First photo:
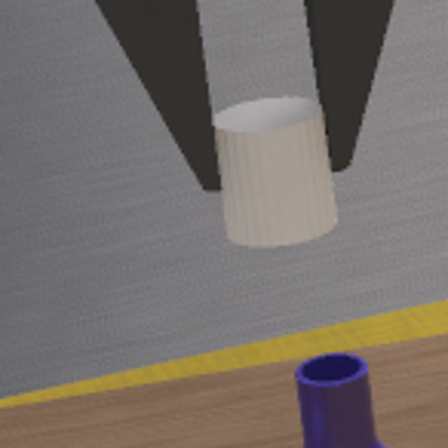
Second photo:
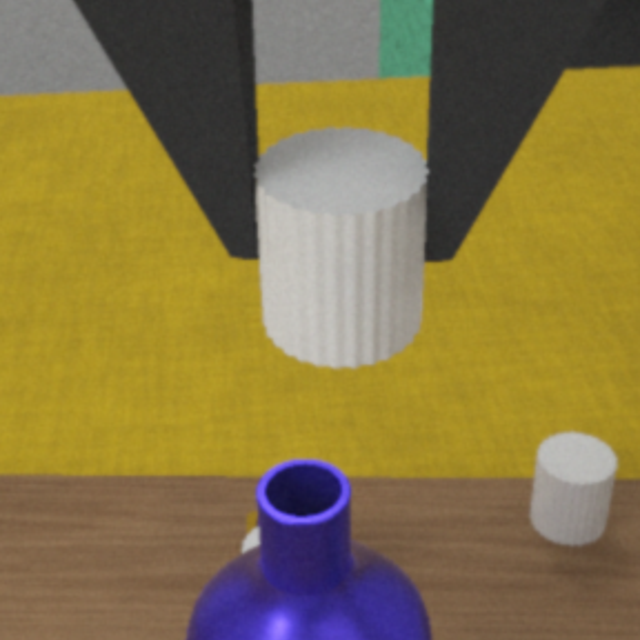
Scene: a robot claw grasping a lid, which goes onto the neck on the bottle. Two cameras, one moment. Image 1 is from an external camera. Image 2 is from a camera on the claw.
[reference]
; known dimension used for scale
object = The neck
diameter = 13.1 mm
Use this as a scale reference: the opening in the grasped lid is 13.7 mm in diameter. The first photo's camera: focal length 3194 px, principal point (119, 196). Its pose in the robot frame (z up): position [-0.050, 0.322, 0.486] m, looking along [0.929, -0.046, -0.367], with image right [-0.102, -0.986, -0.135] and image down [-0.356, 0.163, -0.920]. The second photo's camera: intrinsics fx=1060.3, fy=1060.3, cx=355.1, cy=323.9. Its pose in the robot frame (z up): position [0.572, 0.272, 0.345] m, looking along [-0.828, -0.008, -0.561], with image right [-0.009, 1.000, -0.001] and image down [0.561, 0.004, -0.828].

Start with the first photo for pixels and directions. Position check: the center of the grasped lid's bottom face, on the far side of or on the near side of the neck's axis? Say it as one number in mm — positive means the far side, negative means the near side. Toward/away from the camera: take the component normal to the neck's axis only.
-1.1

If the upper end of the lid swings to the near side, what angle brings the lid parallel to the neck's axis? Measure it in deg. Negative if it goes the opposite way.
4

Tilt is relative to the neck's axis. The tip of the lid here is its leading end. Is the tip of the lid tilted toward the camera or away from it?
toward

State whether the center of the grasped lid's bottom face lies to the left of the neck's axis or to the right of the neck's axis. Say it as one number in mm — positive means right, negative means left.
-5.5

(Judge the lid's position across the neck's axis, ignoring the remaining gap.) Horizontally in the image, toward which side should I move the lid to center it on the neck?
The right.

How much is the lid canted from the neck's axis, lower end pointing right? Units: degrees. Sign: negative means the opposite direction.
1

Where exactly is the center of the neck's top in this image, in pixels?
(331, 368)

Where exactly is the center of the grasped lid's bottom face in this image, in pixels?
(282, 228)

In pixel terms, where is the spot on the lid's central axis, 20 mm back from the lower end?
(267, 119)

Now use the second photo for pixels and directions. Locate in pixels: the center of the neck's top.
(303, 489)

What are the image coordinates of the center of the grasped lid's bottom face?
(342, 316)

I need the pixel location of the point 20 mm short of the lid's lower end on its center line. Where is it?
(341, 175)

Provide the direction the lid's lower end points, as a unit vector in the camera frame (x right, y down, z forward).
[0.00, 0.79, 0.62]

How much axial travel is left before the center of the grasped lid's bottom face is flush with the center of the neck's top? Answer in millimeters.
28.5 mm

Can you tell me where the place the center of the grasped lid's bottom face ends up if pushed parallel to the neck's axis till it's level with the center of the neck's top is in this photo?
(344, 487)

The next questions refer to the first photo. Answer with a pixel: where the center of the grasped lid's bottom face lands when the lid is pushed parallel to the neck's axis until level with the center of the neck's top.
(300, 374)
